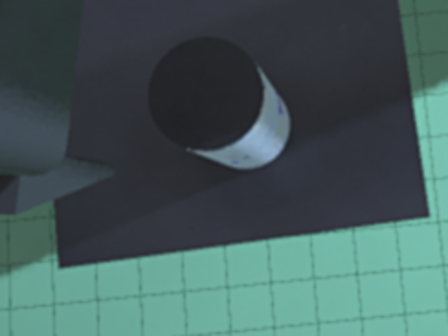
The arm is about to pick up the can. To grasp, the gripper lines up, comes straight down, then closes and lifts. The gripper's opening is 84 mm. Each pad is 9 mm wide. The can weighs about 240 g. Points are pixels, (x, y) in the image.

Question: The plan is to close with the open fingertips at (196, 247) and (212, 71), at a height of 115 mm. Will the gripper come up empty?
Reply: Yes.
